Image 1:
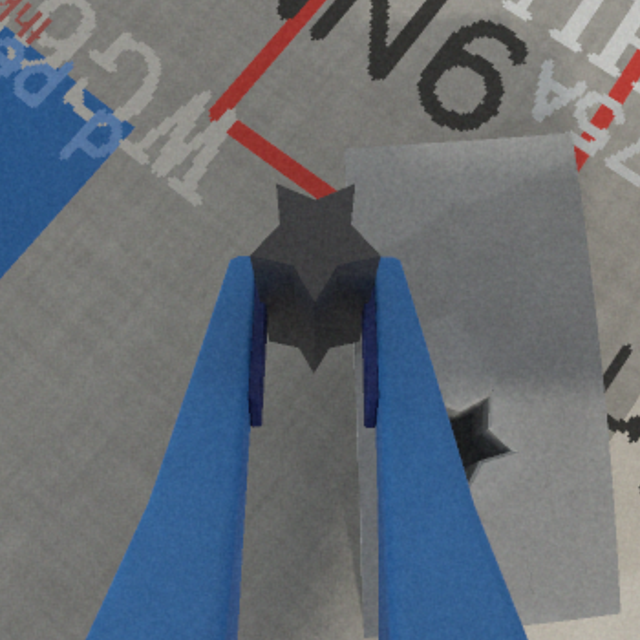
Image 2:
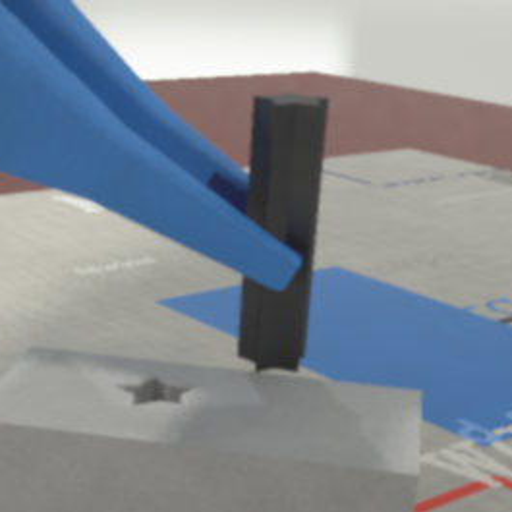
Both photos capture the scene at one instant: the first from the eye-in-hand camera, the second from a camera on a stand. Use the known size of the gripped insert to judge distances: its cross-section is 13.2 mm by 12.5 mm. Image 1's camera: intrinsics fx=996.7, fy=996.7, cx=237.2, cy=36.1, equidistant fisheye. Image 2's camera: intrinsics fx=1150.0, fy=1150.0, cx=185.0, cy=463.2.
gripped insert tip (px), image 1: [314, 327]
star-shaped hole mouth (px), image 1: [462, 439]
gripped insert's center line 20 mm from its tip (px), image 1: [314, 297]
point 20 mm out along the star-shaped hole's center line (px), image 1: [478, 426]
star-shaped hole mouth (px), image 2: [157, 390]
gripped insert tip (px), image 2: [272, 360]
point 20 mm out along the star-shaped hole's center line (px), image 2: [161, 281]
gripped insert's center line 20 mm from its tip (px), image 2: [280, 259]
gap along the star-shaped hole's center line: 0 mm
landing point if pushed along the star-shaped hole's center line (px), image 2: [272, 363]
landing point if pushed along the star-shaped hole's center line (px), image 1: [314, 328]
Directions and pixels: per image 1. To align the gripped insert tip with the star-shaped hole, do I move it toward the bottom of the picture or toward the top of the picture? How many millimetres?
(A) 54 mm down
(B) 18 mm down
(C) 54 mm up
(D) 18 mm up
B
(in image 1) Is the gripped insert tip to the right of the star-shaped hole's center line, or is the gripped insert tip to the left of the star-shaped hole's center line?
left
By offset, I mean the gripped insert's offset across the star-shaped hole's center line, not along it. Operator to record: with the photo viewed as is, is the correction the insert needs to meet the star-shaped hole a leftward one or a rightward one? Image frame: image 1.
Rightward
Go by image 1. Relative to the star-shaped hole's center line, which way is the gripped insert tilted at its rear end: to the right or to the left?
right
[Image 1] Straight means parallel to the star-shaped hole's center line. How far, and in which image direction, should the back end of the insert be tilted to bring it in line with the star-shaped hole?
2.4° to the left
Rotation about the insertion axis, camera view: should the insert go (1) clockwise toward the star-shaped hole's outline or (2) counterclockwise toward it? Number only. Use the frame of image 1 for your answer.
2
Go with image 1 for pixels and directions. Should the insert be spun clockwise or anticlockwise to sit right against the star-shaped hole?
anticlockwise
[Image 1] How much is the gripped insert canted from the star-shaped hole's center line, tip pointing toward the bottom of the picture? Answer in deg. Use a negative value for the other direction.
0.0
